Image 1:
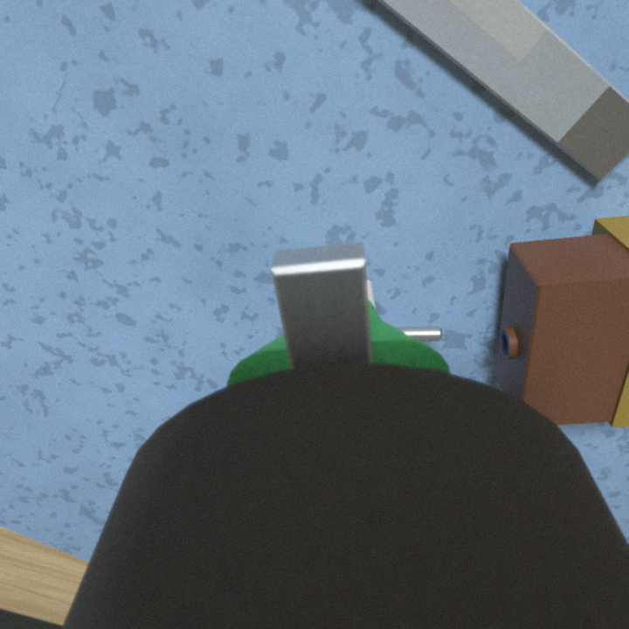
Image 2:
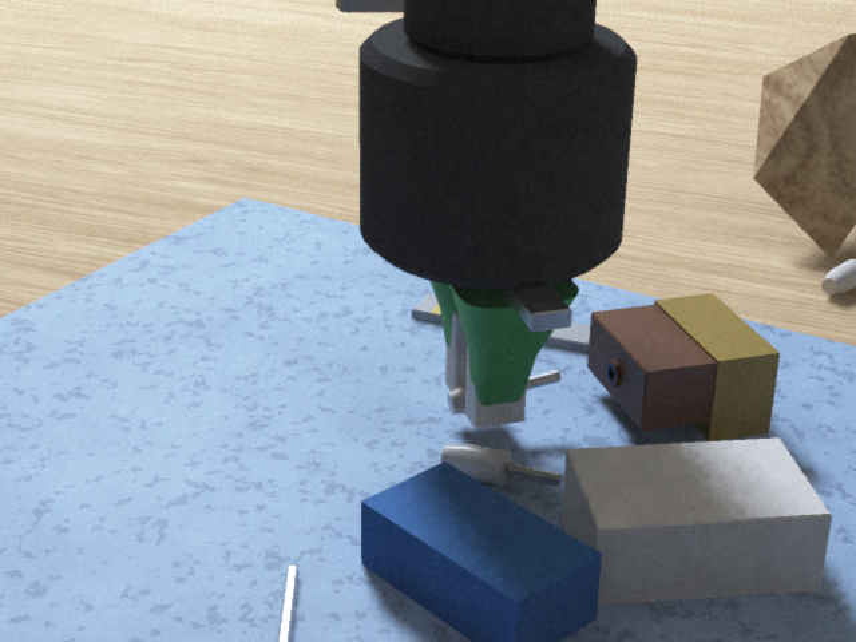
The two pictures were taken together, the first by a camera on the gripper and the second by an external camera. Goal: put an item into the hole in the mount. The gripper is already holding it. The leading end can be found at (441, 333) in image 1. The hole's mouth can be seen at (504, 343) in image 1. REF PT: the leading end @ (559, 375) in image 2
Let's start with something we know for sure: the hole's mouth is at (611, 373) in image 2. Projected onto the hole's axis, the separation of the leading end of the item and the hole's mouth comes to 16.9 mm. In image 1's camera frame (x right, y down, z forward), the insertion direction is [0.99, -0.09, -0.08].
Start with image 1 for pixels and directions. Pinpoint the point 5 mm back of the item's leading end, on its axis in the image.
(423, 333)
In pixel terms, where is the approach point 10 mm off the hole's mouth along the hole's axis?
(467, 346)
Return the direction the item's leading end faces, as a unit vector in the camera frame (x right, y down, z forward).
[0.98, -0.02, -0.19]
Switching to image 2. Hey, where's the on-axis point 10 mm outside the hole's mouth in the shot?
(583, 377)
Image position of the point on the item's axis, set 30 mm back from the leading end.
(475, 397)
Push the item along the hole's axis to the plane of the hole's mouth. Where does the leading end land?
(605, 369)
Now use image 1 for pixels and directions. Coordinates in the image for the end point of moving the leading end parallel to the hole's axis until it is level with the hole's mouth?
(505, 328)
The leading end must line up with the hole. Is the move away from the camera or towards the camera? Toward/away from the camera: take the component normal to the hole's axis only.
away
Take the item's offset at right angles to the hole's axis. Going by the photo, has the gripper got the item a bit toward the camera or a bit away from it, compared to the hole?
A bit toward the camera, 2 mm.
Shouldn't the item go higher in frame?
No
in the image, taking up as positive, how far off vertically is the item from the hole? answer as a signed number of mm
+4 mm
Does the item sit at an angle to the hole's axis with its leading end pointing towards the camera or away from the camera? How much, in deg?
towards, 6 degrees
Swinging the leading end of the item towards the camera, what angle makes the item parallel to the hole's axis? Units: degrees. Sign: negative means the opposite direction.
-6
